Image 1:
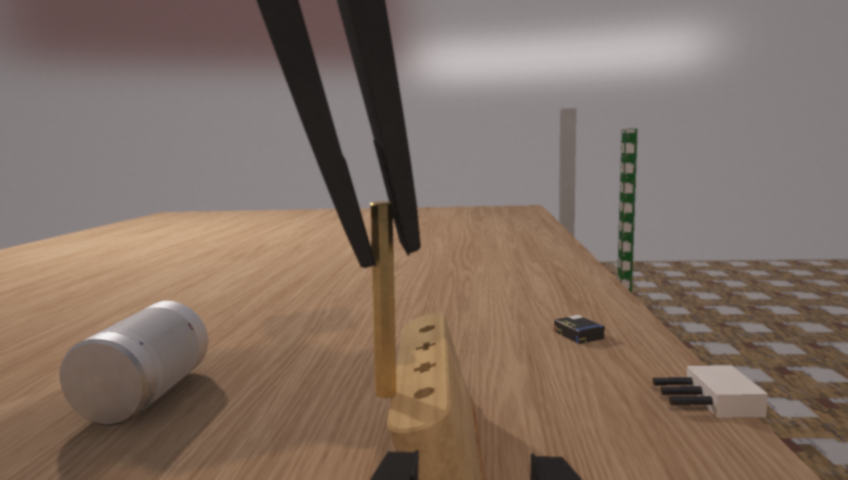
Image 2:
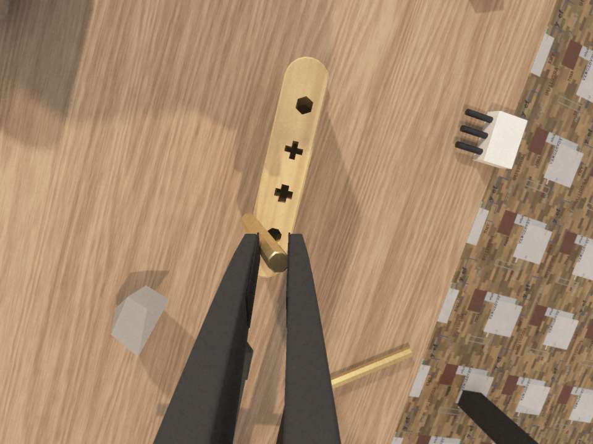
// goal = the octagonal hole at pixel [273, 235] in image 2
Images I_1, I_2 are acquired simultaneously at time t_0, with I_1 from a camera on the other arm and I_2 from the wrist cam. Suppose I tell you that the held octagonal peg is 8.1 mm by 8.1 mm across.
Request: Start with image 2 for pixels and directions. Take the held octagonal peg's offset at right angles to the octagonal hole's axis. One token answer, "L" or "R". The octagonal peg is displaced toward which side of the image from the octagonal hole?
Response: L

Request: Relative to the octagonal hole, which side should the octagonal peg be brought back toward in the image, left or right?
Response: Right

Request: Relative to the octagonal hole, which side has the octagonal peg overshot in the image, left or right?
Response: Left

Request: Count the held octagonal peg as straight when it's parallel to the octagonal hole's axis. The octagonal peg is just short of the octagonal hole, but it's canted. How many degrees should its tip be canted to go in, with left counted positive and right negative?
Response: -15.3°

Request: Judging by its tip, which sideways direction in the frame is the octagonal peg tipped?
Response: Left

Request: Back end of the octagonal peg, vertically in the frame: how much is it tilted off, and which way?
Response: 3.9°, down

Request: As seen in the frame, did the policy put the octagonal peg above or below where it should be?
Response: Above
